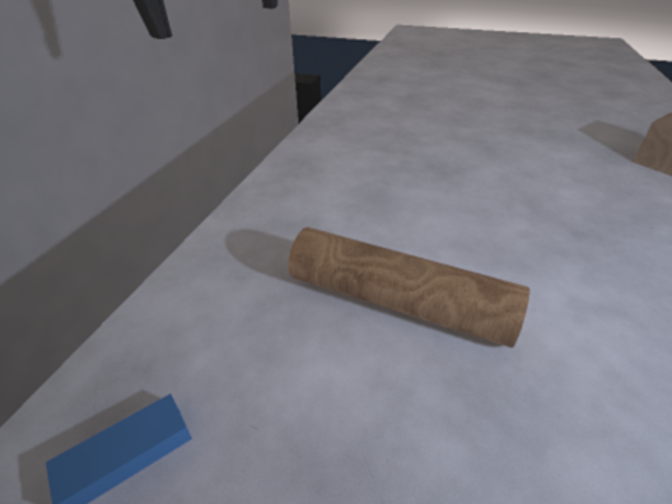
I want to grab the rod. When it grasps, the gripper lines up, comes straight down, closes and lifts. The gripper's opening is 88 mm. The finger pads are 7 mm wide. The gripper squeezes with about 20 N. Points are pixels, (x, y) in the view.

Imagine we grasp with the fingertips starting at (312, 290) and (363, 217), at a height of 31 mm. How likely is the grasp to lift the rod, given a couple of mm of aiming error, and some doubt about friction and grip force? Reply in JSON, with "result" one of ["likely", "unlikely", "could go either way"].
{"result": "could go either way"}
